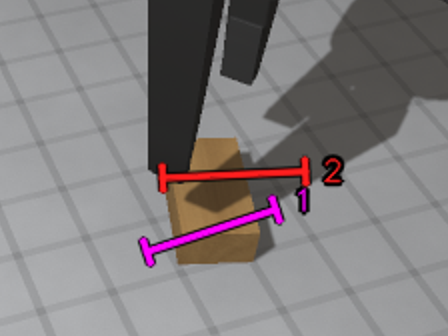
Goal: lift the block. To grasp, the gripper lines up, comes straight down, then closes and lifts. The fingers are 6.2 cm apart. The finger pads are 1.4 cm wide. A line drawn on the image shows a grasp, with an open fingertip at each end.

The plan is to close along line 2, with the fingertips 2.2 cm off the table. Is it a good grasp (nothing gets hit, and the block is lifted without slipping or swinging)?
No
